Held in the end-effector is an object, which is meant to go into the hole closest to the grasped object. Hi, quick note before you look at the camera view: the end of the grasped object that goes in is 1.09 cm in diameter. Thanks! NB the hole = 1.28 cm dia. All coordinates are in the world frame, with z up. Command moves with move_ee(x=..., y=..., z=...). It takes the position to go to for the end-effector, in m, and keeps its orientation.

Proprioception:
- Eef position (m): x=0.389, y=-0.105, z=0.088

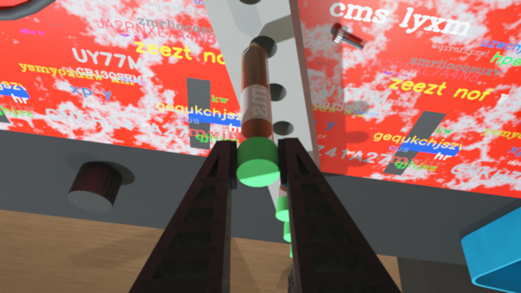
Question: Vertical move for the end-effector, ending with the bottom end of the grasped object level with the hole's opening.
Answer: move_ee(x=0.389, y=-0.105, z=0.084)
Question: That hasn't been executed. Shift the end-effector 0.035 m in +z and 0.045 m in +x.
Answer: move_ee(x=0.434, y=-0.105, z=0.123)
